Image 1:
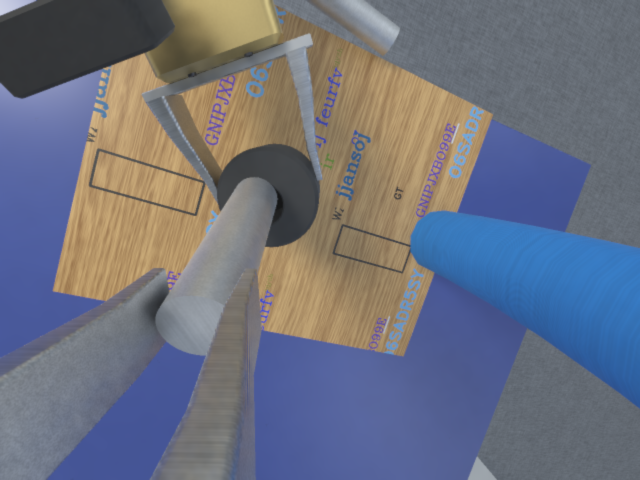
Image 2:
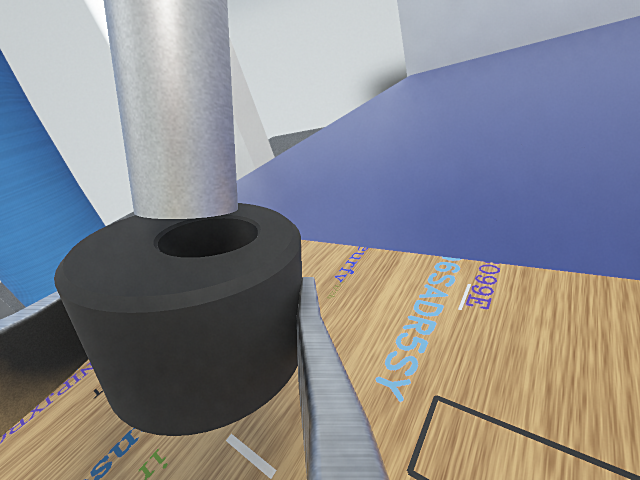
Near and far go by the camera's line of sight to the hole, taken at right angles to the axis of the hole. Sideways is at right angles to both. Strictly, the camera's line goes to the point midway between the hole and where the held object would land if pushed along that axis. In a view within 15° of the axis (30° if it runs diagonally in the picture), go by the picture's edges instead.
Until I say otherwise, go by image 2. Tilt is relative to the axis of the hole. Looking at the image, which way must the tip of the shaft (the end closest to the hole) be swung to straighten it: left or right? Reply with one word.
right
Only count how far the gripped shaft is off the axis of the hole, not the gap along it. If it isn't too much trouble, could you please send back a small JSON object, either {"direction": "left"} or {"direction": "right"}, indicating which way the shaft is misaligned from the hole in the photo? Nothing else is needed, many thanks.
{"direction": "left"}
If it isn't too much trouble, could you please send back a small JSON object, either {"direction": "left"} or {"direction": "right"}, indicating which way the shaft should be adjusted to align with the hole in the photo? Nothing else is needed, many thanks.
{"direction": "right"}
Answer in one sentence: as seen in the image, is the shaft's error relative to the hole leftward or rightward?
Its error is leftward.
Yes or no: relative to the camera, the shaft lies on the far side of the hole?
No
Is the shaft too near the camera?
Yes
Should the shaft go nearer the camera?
No
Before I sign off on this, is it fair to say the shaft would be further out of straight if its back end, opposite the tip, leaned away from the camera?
Yes
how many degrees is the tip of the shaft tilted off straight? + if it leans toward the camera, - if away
+9°
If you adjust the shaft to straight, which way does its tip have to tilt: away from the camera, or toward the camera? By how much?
Away from the camera, 9 degrees
